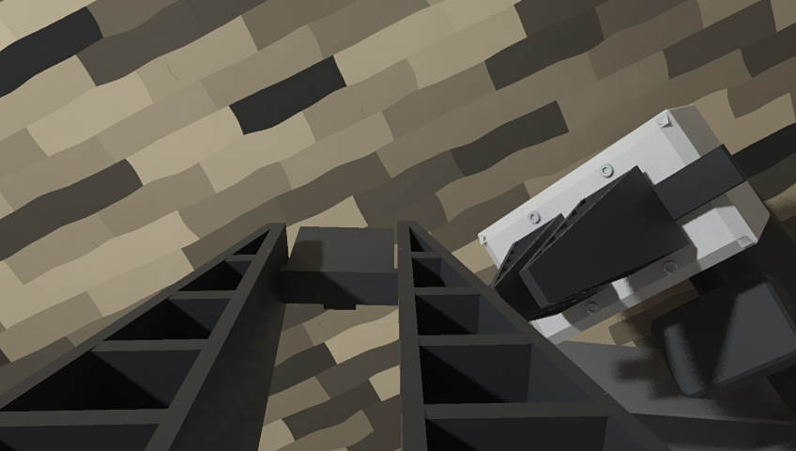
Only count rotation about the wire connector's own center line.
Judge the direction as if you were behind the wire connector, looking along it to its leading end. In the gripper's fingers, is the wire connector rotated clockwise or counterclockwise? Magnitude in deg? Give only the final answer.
2° clockwise

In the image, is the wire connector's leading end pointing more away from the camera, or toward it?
away

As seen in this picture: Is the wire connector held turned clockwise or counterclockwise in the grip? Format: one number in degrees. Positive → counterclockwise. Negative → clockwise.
-2

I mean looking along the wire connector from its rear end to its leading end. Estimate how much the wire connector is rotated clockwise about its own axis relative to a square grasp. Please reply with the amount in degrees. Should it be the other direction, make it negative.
2

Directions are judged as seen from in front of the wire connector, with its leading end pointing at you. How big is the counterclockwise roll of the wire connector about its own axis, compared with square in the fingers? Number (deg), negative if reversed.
2
